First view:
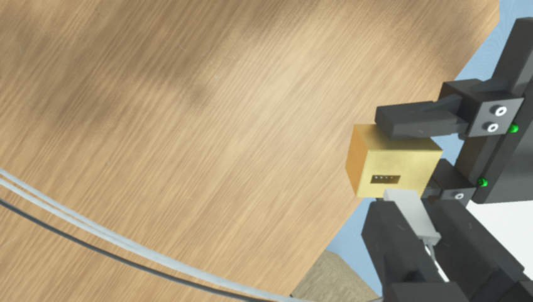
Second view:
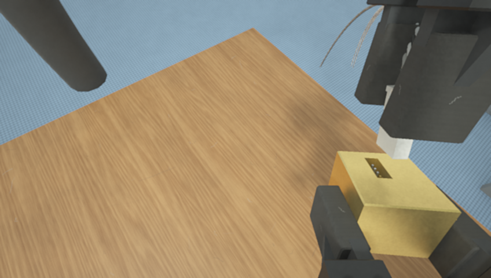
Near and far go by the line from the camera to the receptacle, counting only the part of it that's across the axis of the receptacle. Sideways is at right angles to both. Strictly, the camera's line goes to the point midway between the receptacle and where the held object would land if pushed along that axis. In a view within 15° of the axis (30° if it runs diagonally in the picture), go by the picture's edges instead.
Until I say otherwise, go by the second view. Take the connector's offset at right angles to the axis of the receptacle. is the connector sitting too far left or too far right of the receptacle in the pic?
too far right
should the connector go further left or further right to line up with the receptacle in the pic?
further left
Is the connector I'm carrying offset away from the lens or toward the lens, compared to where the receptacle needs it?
It's offset toward the lens.
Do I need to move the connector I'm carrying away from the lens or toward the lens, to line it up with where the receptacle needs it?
I need to move it away from the lens.
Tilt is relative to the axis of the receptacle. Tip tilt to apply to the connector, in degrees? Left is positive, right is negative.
+6°
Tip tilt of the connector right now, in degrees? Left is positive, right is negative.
-6°
